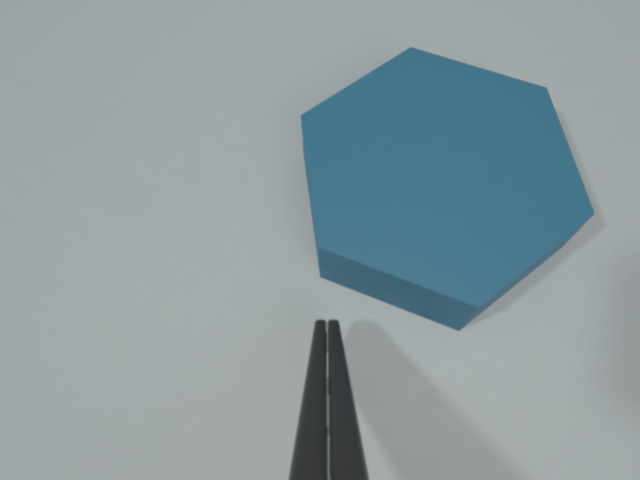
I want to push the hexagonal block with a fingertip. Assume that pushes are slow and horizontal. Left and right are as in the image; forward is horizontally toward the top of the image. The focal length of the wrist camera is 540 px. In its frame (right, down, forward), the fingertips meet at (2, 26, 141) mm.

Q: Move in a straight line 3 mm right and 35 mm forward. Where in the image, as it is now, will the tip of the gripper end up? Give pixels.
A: (335, 220)

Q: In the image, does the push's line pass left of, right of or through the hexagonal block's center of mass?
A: Left of it

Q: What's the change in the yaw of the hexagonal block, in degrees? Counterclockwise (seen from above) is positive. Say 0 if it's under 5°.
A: -15
